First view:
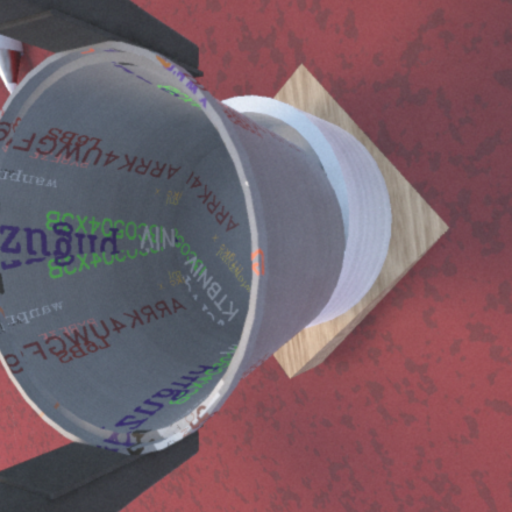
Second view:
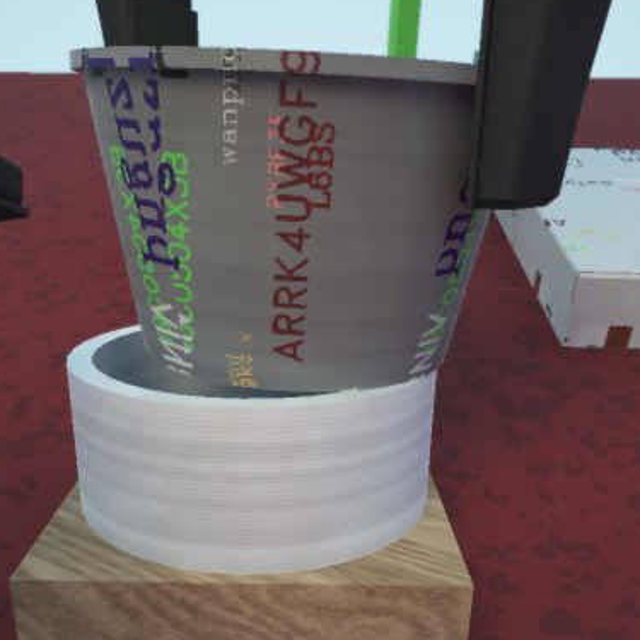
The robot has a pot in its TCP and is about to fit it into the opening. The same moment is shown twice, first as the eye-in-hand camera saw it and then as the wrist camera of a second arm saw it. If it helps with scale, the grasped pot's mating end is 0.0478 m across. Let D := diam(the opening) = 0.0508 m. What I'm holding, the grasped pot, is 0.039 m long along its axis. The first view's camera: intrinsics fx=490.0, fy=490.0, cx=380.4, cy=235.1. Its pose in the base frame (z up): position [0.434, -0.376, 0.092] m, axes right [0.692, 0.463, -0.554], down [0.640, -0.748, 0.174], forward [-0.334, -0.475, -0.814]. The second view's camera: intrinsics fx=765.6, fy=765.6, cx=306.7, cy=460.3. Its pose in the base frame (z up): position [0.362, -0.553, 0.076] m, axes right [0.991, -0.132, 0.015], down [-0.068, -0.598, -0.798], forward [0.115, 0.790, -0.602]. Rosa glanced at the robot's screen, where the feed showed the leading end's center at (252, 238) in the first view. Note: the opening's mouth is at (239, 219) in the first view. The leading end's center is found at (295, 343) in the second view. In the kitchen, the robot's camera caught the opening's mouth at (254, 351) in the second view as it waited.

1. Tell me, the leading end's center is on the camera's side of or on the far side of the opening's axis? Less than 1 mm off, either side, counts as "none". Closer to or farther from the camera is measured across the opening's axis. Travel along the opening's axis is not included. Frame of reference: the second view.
none
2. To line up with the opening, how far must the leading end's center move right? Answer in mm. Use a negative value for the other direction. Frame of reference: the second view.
-7
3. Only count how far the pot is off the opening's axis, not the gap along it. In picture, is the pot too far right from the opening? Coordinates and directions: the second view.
Yes
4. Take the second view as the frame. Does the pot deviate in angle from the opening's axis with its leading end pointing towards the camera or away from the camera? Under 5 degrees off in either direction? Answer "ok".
ok
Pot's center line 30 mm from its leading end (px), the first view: (142, 247)
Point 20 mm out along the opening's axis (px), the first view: (173, 216)
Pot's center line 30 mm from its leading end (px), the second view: (303, 141)
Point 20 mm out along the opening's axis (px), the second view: (253, 221)
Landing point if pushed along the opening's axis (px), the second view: (295, 351)
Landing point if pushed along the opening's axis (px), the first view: (256, 237)
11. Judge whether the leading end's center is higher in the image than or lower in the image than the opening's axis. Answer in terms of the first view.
Lower
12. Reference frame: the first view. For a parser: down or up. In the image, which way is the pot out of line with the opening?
down
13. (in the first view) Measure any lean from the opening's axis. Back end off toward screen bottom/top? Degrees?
Toward screen bottom, 3°
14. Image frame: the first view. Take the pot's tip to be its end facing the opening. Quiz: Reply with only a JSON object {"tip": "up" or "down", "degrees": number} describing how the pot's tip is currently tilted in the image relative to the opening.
{"tip": "up", "degrees": 3}
